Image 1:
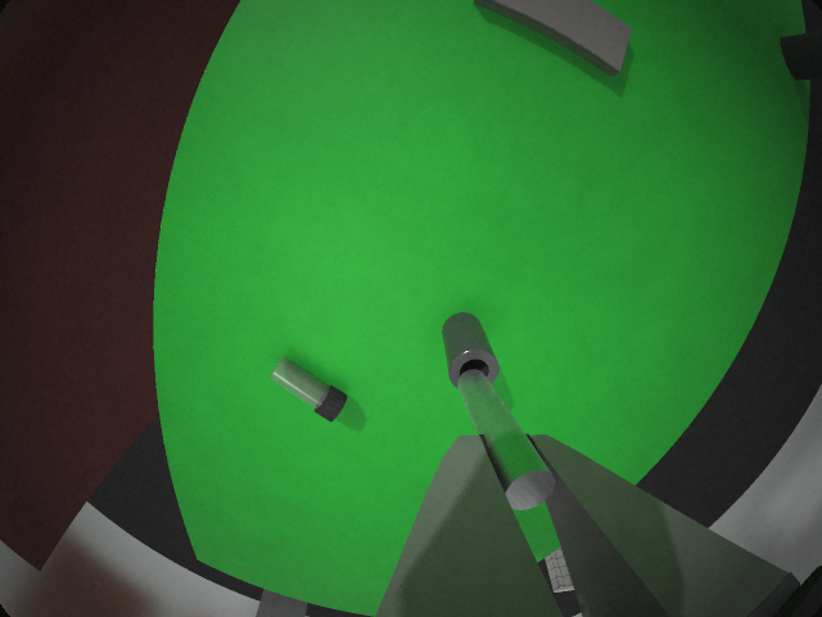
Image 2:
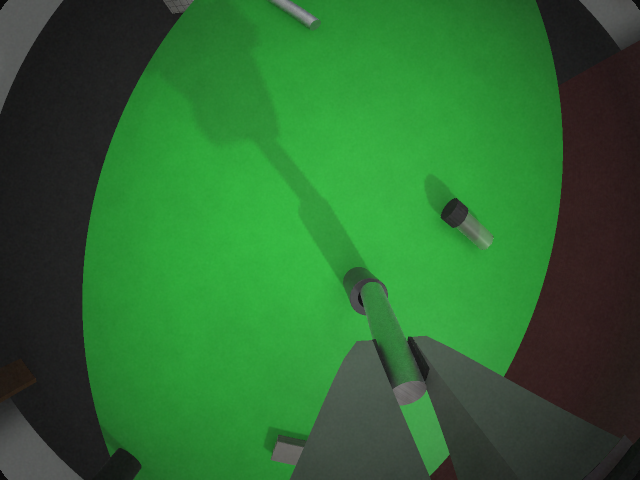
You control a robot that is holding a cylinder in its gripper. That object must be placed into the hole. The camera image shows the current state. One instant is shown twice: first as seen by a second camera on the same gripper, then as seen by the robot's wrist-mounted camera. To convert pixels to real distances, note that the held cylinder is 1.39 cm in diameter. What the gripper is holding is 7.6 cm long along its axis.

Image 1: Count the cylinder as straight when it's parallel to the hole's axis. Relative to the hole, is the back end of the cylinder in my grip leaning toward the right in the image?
Yes
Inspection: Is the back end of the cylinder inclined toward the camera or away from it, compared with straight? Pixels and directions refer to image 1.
The back end is inclined 11.7° toward the camera.
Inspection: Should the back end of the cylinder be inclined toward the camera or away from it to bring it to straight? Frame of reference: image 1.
The back end should be inclined 11.7° away from the camera.
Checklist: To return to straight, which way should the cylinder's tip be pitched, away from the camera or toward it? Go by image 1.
The tip should be pitched 11.7° toward the camera.
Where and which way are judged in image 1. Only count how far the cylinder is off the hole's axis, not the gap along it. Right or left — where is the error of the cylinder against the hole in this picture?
Left
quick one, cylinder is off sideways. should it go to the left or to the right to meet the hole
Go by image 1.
to the right
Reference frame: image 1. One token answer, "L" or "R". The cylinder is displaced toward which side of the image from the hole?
L
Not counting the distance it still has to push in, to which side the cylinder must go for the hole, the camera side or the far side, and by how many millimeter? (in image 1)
To the camera side, 3.5 mm.
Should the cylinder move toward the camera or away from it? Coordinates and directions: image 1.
toward
